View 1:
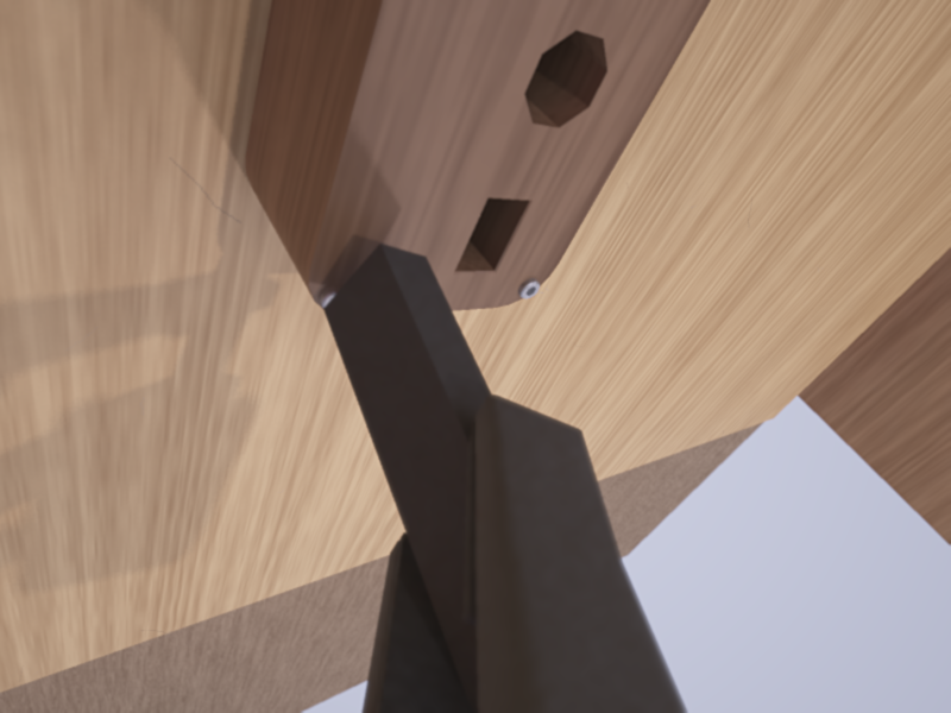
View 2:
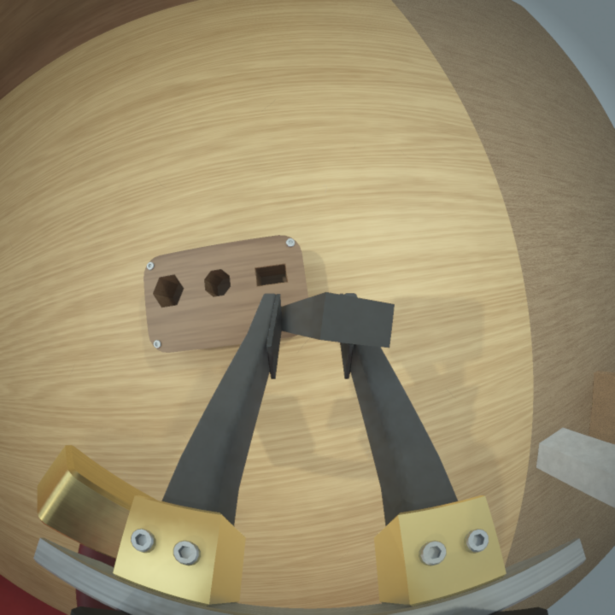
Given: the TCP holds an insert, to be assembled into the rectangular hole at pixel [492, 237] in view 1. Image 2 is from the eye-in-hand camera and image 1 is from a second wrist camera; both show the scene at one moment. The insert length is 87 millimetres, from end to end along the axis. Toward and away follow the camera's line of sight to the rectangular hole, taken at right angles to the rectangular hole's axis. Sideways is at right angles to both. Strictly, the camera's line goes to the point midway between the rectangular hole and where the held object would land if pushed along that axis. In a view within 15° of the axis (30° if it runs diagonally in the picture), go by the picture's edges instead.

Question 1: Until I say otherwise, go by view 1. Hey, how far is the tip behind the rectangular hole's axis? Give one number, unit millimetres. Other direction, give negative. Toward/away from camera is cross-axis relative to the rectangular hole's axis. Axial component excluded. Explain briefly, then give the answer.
Tip at (374, 282), rectangular hole at (492, 237)
Gap along the axis ≈ 5.2 mm
Pushed straight in, it lands at (361, 262)
Its miss has a component of 59.1 px toward the viewer
Scale that way ≈ 3.83 px/mm
Offset = 59.1 / 3.83 = 15.4 mm
=> -15.4
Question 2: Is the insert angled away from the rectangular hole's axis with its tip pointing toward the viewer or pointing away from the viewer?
toward
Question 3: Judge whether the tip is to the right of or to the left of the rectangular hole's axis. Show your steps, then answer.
Tip at (374, 282), rectangular hole at (492, 237)
Gap along the axis ≈ 5.2 mm
Pushed straight in, it lands at (361, 262)
Its miss has a component of 119.5 px to the left
Scale that way ≈ 5.74 px/mm
Offset = 119.5 / 5.74 = 20.8 mm
=> left
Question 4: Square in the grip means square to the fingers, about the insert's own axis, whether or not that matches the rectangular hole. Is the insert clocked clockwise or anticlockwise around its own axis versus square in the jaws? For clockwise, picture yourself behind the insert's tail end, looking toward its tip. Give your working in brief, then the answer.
Across its tip, its midline runs from (346, 312) to (404, 250)
Square in the fingers, that would run from (352, 313) to (398, 248)
So it's rolled about 8° clockwise
=> clockwise
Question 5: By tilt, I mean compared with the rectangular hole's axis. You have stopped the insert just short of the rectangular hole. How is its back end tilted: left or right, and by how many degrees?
Left, 9°
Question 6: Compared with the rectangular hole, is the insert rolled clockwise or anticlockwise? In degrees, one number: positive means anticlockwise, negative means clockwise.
-16
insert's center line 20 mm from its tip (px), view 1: (418, 387)
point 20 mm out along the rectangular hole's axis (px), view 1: (552, 310)
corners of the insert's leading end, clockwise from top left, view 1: (380, 243), (426, 256), (369, 316), (322, 308)
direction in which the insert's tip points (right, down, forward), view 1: [-0.39, -0.82, 0.41]
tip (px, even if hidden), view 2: (287, 320)
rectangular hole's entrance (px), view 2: (271, 274)
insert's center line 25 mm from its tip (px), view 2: (297, 321)
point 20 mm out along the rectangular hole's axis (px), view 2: (268, 267)
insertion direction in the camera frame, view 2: [-0.07, 0.06, 1.00]
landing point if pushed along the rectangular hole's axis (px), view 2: (287, 321)
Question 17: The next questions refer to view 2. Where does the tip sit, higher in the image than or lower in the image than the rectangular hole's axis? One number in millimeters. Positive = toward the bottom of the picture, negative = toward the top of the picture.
24.4
